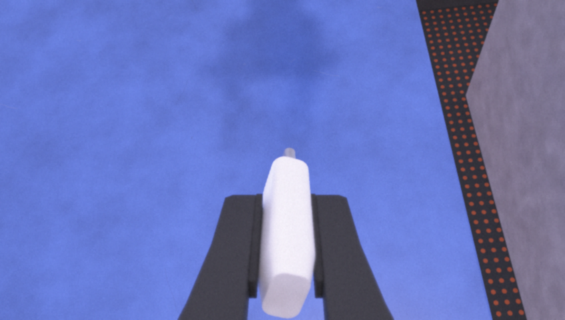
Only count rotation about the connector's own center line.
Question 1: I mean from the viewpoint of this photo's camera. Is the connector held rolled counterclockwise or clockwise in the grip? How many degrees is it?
Clockwise, 16.6°

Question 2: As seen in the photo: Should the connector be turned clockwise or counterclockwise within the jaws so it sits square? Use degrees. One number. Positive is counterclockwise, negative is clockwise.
16.6
